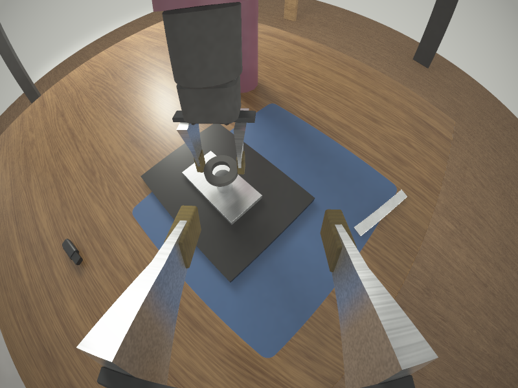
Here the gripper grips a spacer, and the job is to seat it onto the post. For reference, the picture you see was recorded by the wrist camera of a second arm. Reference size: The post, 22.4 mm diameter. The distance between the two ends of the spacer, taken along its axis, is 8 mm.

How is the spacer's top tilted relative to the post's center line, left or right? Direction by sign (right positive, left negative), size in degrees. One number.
0
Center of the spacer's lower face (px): (221, 172)
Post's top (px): (222, 176)
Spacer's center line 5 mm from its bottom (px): (220, 170)
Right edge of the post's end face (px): (230, 174)
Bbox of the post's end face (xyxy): [214, 169, 230, 183]
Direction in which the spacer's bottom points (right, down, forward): [0.00, 0.48, 0.88]
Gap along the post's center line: 9 mm
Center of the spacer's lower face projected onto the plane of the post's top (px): (222, 176)
